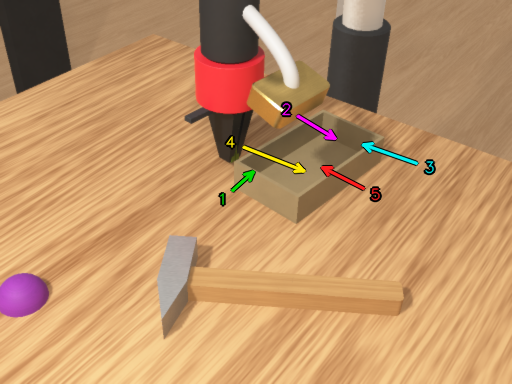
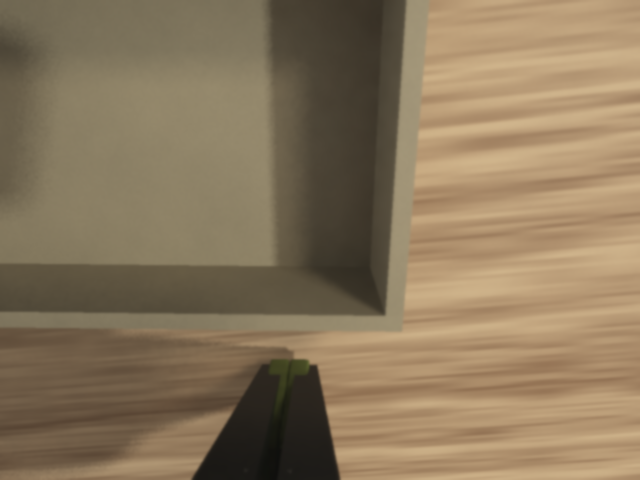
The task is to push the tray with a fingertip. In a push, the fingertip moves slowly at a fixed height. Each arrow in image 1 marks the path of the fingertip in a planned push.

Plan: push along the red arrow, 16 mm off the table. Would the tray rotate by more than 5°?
No.
